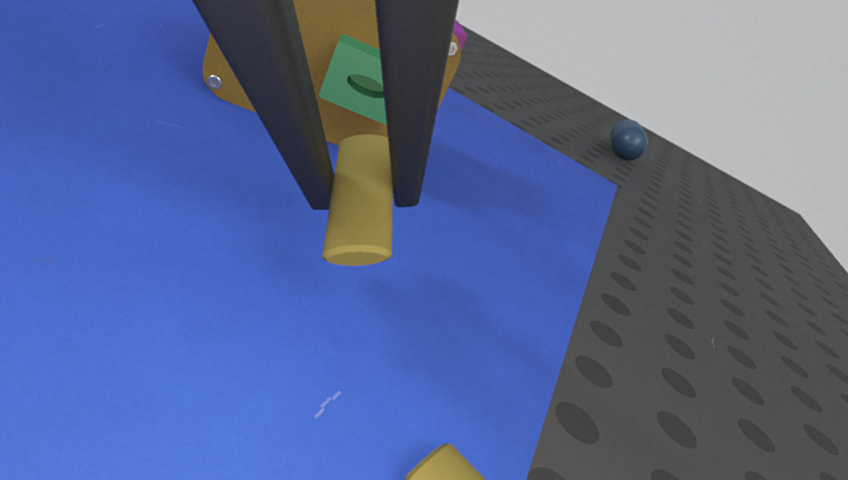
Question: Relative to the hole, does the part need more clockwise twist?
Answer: Yes.

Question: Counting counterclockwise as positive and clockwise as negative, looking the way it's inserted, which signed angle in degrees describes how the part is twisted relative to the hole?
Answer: 26°

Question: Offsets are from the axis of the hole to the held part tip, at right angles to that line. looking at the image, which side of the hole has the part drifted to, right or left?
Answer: right

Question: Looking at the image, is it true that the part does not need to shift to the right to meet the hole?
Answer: Yes

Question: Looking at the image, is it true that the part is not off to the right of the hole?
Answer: No

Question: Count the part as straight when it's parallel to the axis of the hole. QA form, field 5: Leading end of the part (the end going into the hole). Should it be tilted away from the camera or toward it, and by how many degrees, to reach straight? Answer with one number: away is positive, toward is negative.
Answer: 12°

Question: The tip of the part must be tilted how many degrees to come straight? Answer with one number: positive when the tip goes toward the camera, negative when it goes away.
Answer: -12°

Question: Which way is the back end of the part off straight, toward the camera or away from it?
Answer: Away from the camera, by 12°.
